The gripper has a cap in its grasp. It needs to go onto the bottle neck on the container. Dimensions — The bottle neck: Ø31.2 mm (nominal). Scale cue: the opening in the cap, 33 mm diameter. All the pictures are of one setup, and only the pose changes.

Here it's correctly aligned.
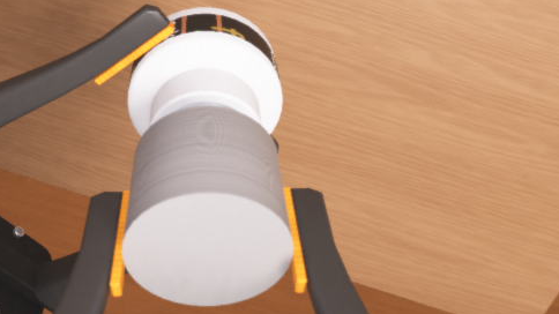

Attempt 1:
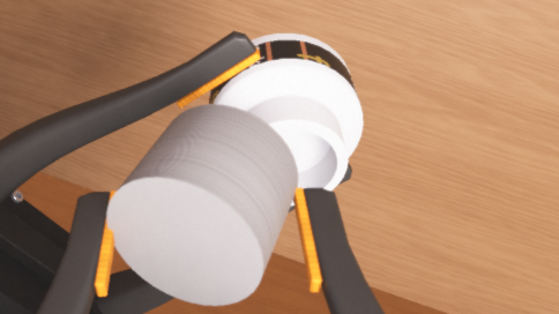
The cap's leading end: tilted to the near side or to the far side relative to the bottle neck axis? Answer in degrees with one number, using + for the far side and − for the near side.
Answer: 5
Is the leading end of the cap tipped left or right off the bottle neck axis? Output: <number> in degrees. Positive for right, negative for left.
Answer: 20

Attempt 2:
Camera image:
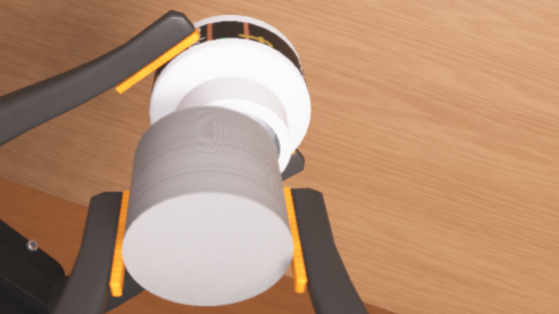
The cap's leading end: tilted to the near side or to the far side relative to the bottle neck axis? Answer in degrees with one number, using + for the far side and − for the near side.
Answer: -2
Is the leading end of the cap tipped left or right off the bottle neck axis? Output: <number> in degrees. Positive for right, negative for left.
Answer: -1

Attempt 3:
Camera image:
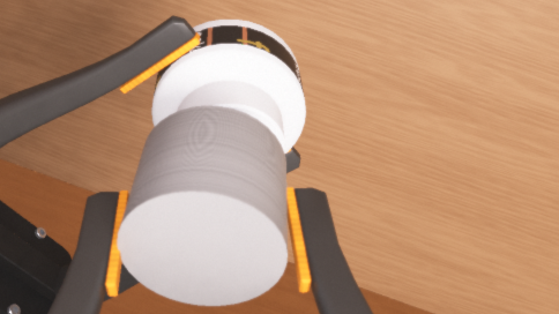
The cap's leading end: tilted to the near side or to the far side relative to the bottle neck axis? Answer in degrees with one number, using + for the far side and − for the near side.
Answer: 0
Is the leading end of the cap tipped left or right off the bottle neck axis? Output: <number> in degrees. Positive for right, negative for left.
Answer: 4
